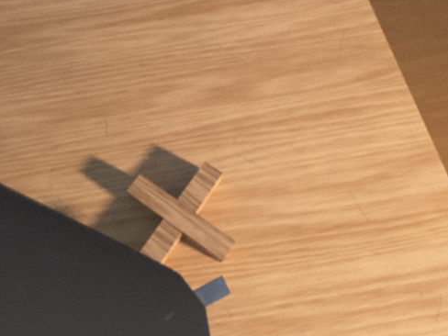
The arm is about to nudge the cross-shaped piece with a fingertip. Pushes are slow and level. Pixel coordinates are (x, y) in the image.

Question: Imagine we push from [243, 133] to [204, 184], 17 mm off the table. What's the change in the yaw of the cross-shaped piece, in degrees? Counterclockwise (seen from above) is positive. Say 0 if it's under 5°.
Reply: 0
